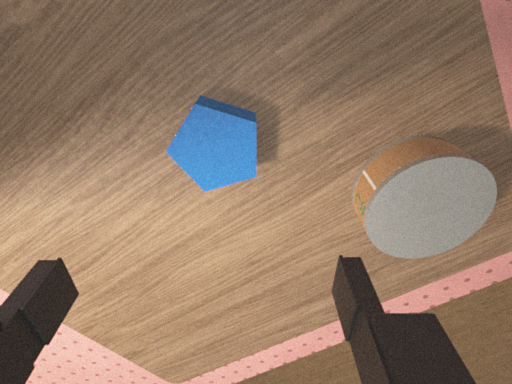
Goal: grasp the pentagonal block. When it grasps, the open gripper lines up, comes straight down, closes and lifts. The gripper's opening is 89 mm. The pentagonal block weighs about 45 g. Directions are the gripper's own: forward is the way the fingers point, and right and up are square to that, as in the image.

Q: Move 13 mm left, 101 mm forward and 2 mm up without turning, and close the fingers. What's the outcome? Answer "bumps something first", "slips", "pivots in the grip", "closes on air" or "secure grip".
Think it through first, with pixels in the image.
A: Open fingertips: [133, 147] and [276, 146]
Their height above the table: 24 mm
Way in: clear.
Between the pads: nothing. They close 4 mm short of it.
Answer: closes on air

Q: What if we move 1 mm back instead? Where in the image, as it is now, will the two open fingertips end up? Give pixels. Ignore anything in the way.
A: [69, 278] and [335, 275]
